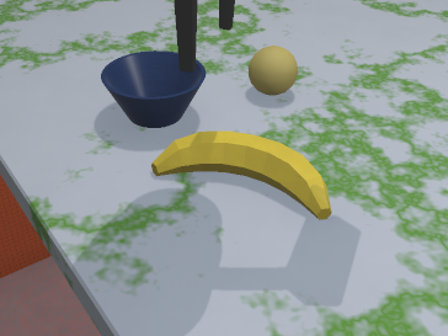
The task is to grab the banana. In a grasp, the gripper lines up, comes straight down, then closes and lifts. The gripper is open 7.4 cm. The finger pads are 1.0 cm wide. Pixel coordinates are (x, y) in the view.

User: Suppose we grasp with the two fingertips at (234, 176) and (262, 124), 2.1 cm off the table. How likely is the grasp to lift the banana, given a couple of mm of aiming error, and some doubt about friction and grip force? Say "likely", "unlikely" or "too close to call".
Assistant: too close to call
